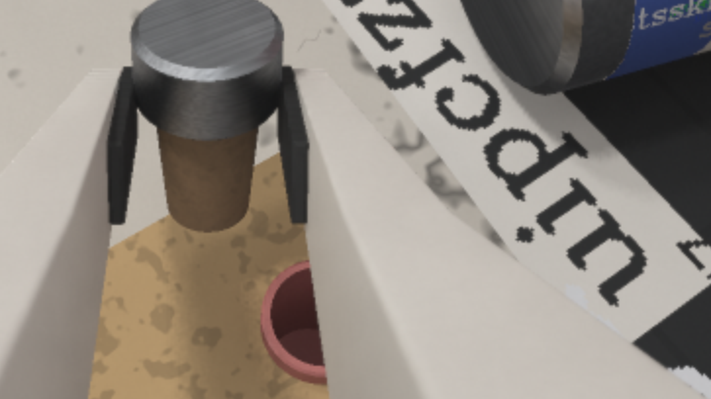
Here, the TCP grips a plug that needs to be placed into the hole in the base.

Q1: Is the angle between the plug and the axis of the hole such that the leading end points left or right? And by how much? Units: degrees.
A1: right, 1 deg
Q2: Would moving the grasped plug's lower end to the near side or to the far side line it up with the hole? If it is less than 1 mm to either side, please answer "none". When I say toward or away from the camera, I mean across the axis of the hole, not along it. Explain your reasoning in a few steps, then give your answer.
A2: Leading end at x=207, y=202, hole at x=321, y=315
Gap along the axis ≈ 8.9 mm
Pushed straight in, it lands at x=209, y=227
Its miss has a component of 78.8 px to the far side
Scale that way ≈ 7.0 px/mm
Offset = 78.8 / 7.0 = 11.3 mm
=> near side
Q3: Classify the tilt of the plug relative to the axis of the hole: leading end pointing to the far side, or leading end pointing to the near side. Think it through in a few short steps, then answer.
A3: If it were straight, the plug would be seen about 23° from end-on
It's seen about 45° from end-on
Its back end leans 45 - 23 = 22° to the far side, so its leading end points to the near side
=> near side
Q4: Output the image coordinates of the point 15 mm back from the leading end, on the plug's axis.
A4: x=207, y=117
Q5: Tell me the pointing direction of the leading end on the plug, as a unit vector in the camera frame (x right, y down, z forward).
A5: [0.02, 0.79, 0.61]
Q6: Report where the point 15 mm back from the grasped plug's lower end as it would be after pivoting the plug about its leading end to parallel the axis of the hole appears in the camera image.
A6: x=205, y=154
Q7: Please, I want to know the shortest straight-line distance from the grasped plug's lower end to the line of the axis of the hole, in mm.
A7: 19.6 mm
